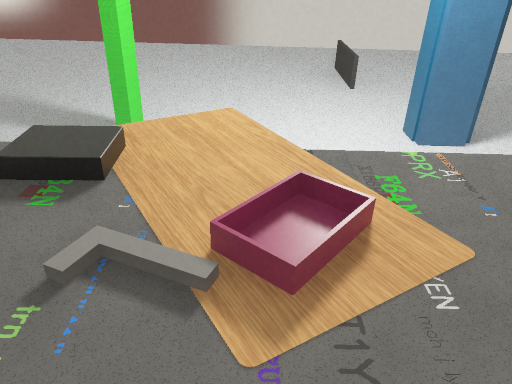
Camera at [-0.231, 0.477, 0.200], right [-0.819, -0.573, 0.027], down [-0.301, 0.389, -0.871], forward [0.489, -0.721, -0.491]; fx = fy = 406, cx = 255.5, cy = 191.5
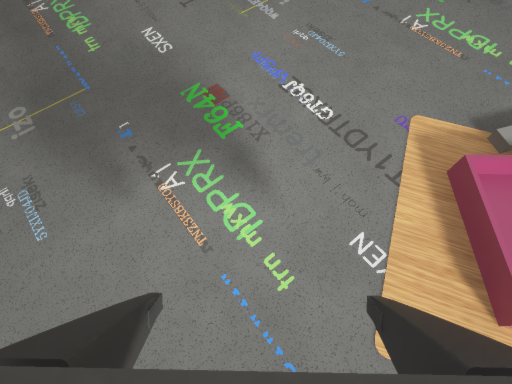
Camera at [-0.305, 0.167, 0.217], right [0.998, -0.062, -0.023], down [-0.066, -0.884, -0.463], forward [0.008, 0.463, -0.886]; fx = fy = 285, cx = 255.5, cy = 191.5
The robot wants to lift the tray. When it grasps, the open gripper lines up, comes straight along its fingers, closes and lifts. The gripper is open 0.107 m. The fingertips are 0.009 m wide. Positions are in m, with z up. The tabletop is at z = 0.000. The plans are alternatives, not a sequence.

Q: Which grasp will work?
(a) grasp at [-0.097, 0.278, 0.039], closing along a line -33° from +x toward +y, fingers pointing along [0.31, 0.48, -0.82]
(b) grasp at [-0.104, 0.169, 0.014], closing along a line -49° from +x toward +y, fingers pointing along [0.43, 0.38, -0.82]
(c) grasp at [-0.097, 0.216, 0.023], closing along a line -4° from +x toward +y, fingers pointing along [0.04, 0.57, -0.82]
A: (c)

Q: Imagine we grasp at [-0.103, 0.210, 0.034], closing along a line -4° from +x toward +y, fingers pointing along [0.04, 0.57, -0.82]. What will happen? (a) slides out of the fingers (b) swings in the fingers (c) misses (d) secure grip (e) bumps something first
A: c
